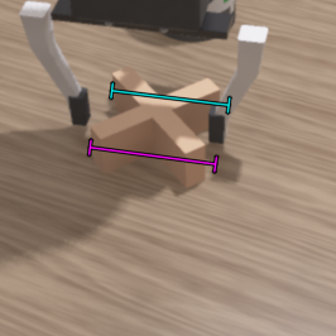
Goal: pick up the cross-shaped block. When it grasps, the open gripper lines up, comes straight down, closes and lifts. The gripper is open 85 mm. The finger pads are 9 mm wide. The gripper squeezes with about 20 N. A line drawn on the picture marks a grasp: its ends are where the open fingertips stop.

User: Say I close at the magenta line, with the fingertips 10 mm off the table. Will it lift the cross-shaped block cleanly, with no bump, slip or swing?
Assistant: Yes
